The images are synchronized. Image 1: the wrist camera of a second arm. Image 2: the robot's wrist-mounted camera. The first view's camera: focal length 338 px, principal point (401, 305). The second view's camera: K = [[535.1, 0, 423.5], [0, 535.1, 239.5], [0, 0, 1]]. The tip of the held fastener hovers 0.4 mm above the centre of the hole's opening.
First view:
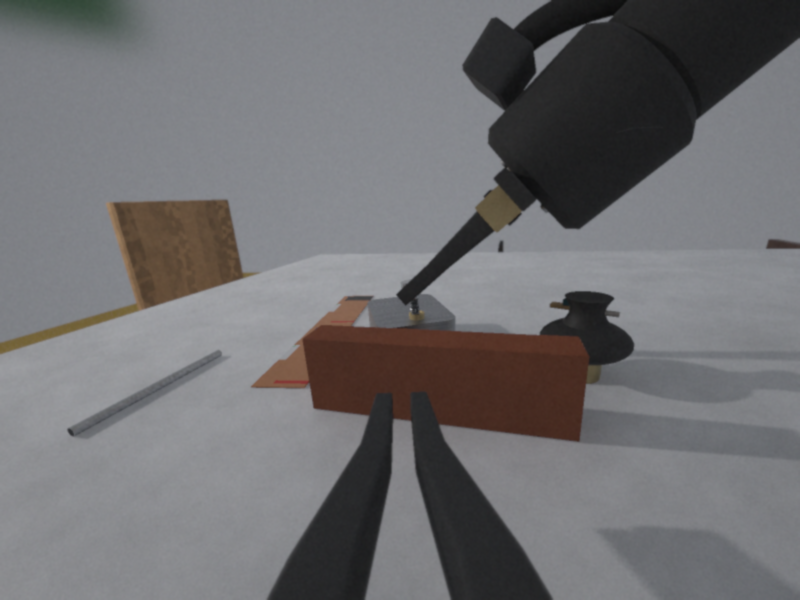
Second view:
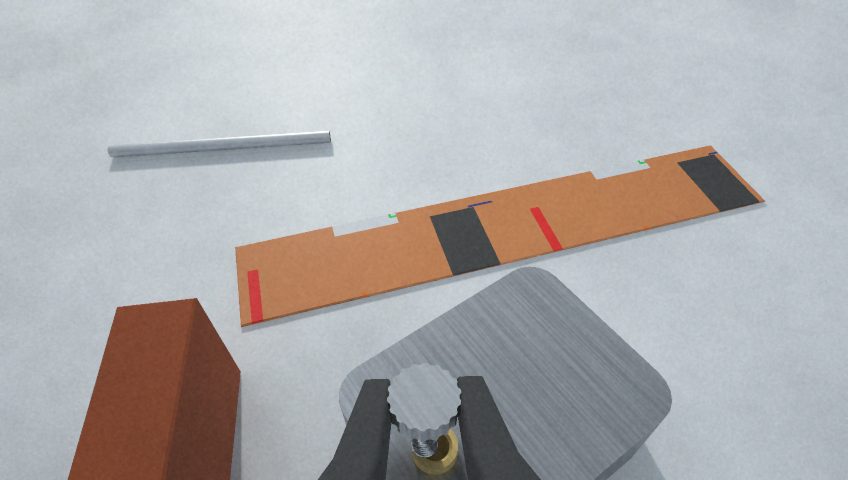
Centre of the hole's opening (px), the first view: (416, 312)
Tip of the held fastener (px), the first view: (415, 313)
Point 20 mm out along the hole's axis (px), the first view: (415, 283)
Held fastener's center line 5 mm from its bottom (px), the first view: (414, 306)
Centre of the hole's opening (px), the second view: (434, 445)
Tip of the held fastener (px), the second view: (424, 445)
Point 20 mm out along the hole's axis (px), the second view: (435, 408)
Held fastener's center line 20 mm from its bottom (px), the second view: (424, 400)
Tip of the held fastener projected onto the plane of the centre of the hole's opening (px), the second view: (424, 445)
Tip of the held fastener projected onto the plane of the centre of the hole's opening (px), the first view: (415, 313)
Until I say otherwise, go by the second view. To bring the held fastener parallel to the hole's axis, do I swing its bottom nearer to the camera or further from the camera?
Further
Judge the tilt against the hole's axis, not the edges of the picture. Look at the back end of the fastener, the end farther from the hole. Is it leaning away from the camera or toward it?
Away
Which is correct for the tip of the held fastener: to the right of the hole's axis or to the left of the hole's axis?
Left
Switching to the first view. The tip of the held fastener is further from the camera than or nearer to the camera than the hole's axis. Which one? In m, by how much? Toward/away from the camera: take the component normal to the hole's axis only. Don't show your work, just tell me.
Nearer, 0.0022 m
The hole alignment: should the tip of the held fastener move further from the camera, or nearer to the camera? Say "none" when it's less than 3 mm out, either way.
none
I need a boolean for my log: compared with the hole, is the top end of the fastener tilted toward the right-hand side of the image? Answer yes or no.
no
